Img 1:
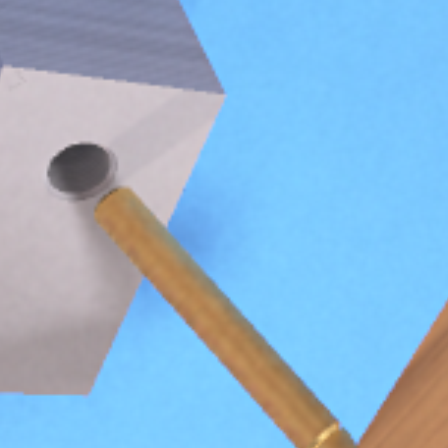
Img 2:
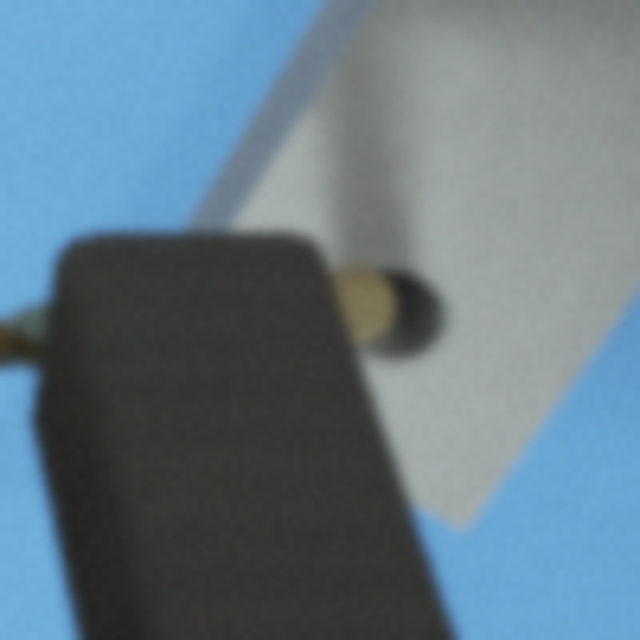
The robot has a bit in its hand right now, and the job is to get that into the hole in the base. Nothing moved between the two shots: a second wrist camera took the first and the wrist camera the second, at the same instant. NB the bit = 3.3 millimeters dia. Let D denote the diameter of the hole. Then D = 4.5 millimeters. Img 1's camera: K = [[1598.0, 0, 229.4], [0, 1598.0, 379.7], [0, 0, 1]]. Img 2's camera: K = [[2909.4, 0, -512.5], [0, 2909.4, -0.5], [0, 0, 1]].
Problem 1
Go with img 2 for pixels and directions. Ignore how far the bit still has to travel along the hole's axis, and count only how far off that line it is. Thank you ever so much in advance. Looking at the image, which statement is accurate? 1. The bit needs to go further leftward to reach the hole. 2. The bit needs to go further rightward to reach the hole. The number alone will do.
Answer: 2
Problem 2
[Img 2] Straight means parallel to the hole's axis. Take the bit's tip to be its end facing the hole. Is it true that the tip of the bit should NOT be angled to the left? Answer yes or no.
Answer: no
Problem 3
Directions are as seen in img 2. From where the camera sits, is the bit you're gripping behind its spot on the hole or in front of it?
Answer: In front
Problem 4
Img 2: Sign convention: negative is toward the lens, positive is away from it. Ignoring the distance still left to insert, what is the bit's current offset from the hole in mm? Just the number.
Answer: -1.6
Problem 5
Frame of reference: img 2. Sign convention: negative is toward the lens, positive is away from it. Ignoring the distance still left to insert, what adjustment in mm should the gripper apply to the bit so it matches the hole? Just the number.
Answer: 1.6
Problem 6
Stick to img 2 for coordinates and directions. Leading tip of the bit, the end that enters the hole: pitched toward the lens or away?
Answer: Away
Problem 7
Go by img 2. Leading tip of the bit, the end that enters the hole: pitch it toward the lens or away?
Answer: Toward the lens
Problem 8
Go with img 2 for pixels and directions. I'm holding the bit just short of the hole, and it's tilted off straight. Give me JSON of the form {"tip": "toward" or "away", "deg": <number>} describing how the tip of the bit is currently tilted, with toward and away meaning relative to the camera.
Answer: {"tip": "away", "deg": 20.5}
